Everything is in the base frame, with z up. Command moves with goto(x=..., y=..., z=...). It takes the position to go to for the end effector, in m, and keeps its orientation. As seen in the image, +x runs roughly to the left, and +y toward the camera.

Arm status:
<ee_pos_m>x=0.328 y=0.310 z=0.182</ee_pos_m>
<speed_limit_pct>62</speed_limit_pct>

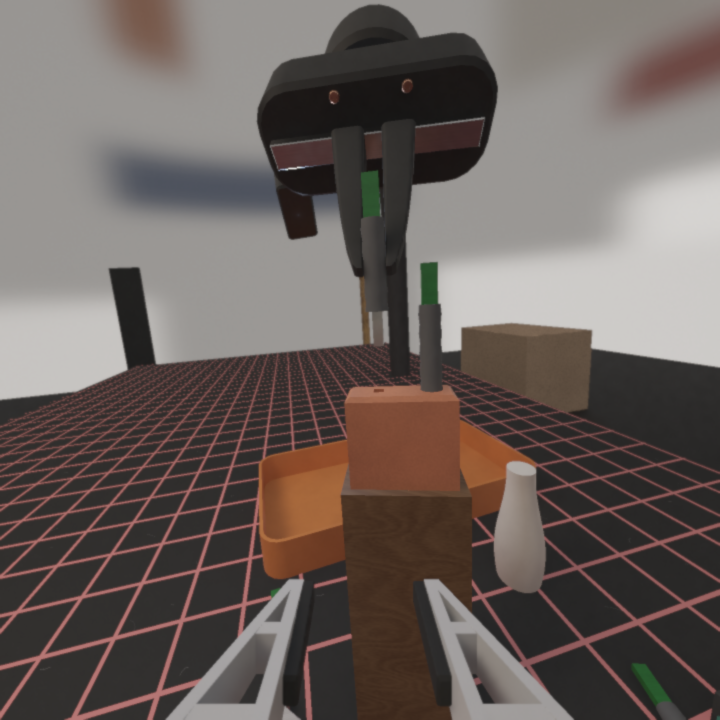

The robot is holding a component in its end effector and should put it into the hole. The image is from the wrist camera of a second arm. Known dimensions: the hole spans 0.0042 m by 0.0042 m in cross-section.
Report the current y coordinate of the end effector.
0.310 m

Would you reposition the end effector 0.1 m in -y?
goto(x=0.328, y=0.210, z=0.182)
